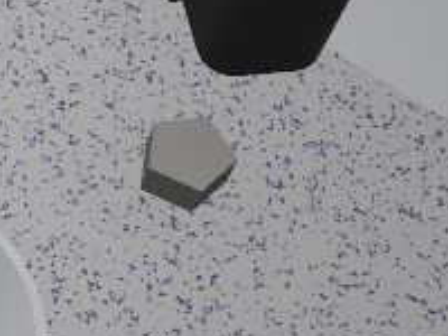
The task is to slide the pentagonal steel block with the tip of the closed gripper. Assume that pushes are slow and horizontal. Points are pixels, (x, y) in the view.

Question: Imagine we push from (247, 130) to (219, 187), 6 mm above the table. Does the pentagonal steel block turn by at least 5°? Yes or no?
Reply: Yes
